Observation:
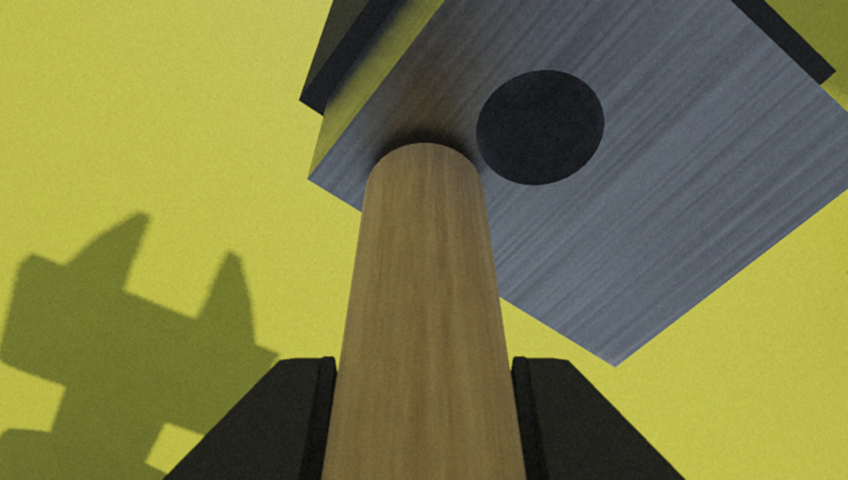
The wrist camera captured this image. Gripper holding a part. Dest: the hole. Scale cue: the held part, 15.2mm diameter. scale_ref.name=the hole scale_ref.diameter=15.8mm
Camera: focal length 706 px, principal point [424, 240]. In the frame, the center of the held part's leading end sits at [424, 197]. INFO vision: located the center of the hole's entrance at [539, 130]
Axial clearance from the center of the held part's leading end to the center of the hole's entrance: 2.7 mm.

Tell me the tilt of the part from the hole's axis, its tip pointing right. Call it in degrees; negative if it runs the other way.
0

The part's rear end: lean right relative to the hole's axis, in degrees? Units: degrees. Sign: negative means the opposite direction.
0
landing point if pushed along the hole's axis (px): [424, 186]
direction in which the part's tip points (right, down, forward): [0.00, -0.54, 0.84]
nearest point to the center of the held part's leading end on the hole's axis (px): [542, 140]

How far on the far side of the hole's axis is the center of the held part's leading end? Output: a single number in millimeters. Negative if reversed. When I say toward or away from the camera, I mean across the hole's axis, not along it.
5.7

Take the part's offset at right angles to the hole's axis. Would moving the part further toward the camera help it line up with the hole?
Yes
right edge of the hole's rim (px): [604, 121]
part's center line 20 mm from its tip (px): [424, 292]

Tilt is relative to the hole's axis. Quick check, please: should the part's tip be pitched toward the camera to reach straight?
Yes
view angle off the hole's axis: 28°
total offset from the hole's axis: 16.4 mm
